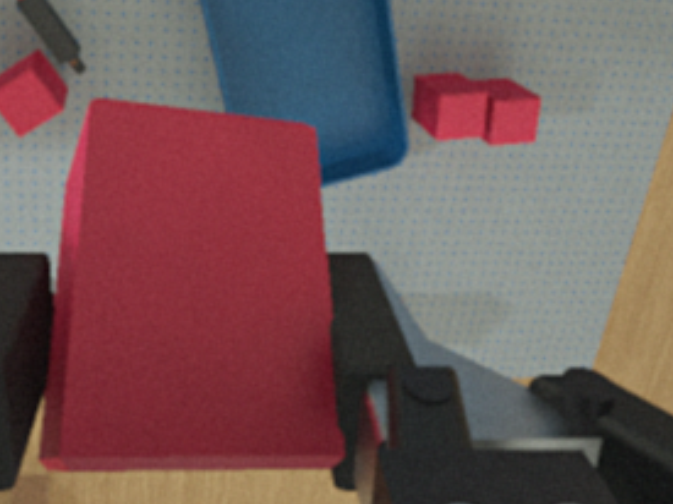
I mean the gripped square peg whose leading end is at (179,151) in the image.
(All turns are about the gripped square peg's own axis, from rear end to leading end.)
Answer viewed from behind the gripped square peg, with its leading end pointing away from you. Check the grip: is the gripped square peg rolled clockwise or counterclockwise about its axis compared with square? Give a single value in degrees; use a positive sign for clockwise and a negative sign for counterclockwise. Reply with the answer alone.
+16.3

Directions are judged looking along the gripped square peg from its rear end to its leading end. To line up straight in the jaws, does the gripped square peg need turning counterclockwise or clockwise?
counterclockwise

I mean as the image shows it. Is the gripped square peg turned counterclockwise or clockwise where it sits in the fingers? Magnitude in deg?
16.3° clockwise
